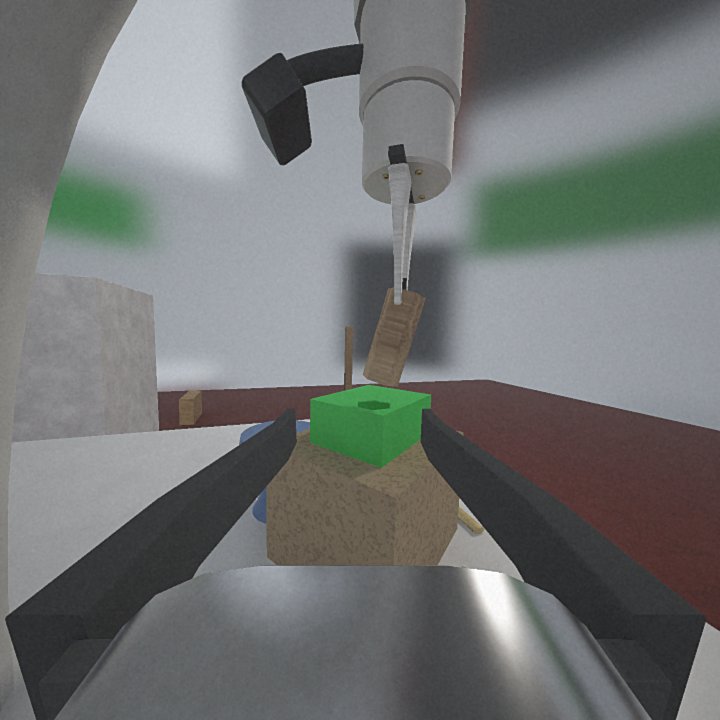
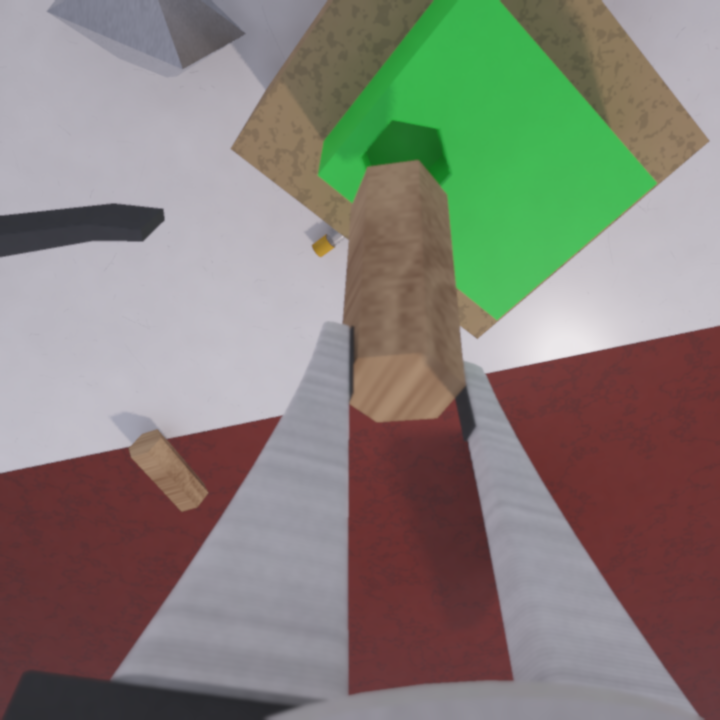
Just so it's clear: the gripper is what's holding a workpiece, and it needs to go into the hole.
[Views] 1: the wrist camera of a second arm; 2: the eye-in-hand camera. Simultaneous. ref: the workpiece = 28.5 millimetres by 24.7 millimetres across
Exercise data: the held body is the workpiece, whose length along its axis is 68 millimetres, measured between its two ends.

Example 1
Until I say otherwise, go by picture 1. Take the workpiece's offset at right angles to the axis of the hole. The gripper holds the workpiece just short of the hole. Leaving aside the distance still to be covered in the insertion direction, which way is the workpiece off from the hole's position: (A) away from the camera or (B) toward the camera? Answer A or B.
B
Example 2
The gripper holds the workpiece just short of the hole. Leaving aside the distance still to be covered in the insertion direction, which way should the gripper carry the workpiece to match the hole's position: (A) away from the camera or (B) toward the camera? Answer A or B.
A
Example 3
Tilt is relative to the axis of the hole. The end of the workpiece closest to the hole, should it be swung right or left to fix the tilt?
It should be swung right.
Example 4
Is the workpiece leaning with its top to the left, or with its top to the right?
Top to the right
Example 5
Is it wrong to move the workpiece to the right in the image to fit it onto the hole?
Yes
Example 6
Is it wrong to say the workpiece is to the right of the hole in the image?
No
